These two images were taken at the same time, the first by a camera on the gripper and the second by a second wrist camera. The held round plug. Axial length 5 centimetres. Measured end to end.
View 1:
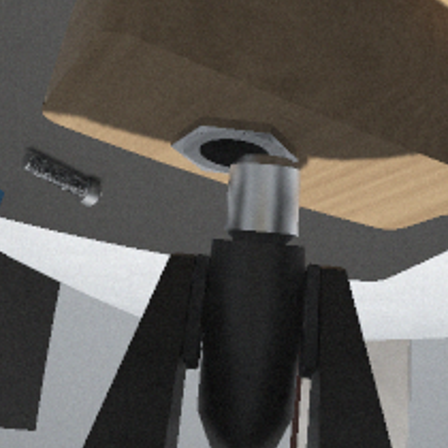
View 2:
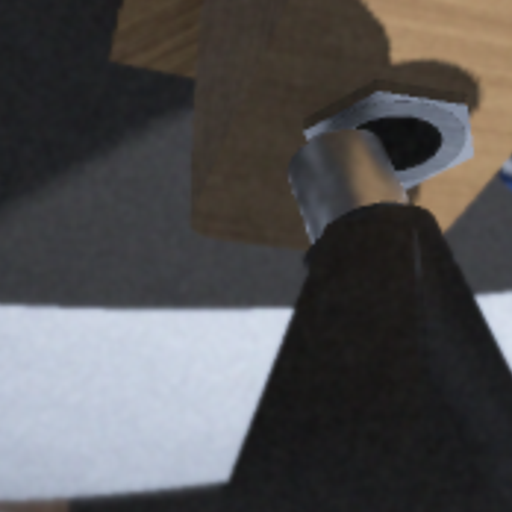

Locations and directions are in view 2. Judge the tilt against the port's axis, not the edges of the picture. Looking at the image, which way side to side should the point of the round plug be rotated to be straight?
Right
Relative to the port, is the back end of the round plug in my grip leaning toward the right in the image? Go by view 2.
Yes
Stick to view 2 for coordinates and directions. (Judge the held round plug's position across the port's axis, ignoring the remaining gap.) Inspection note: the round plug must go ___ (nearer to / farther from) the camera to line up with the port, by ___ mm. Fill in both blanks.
Farther from, 4.8 mm
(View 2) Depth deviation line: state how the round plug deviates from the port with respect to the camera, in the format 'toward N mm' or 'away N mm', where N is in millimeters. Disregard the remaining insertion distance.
toward 4.8 mm
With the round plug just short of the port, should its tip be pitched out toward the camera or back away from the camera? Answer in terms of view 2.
Out toward the camera
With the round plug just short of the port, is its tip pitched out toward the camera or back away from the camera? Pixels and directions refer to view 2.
Back away from the camera
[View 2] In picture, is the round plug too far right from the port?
No
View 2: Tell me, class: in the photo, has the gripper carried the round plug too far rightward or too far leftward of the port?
It has carried it too far leftward.
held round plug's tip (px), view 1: (266, 158)
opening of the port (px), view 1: (234, 154)
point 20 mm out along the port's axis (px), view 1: (221, 263)
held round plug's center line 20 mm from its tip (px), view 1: (256, 279)
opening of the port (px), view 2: (391, 145)
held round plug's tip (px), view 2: (330, 150)
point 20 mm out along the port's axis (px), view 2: (410, 290)
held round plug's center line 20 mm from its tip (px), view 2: (390, 292)
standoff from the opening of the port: 3.2 mm
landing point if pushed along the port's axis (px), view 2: (329, 128)
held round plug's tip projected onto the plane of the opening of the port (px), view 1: (268, 141)
